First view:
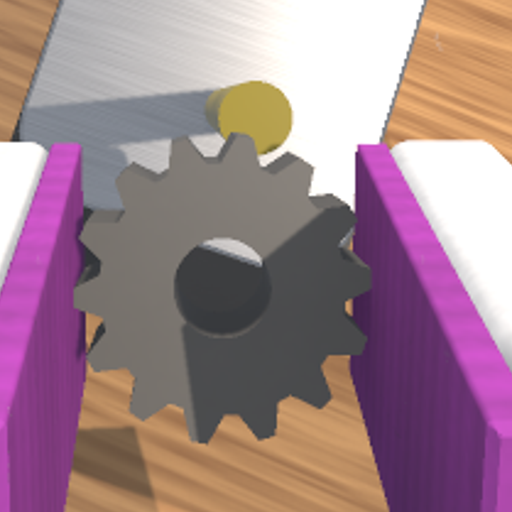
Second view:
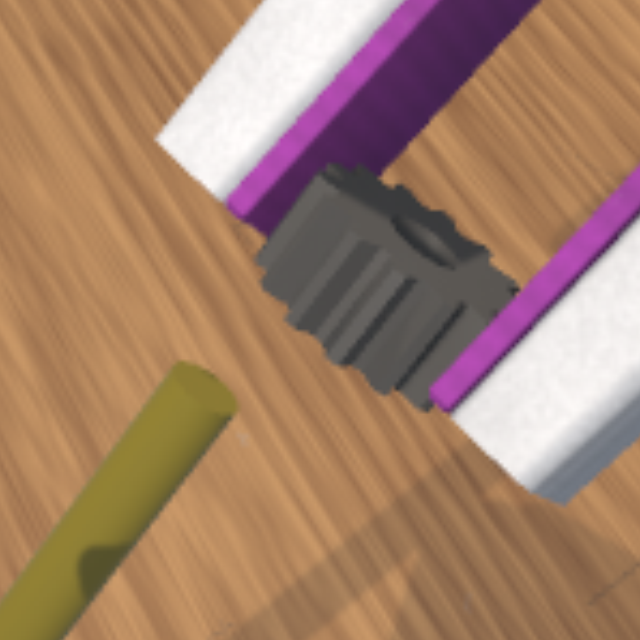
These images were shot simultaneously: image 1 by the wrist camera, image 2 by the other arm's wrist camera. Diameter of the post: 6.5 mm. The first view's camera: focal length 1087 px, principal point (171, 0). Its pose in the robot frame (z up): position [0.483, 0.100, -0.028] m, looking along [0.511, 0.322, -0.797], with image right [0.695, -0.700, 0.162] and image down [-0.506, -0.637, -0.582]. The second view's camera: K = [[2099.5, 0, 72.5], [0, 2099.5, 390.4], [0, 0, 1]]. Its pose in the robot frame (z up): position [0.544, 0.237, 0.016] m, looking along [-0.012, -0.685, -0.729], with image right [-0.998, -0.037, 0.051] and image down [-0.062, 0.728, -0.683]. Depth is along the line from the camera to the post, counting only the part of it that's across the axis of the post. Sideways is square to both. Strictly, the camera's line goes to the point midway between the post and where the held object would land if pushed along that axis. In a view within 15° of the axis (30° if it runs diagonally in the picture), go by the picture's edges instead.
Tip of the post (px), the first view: (255, 118)
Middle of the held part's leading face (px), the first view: (218, 267)
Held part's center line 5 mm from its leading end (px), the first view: (220, 278)
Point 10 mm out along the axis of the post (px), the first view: (264, 120)
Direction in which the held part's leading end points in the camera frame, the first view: [0.01, 0.09, 1.00]
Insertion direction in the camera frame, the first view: [0.01, 0.09, 1.00]
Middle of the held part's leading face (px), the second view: (359, 327)
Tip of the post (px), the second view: (205, 388)
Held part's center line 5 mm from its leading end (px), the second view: (394, 282)
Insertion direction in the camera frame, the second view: [-0.52, 0.73, 0.43]
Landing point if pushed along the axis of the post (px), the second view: (300, 402)
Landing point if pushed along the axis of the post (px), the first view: (215, 251)

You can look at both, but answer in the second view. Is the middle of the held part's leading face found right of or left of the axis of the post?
Right

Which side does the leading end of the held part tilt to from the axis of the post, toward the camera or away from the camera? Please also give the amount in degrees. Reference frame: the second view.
0.1° toward

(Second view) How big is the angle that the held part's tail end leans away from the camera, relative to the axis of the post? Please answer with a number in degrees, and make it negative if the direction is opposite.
0.1

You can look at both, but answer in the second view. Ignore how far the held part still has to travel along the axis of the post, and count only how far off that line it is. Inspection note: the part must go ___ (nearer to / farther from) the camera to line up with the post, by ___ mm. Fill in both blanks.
Nearer to, 9.8 mm

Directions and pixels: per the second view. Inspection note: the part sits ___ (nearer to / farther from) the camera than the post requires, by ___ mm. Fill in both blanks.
Farther from, 9.8 mm

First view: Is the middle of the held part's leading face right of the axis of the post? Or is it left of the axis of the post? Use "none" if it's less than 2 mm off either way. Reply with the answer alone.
Left

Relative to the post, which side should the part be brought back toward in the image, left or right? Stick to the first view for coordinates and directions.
Right
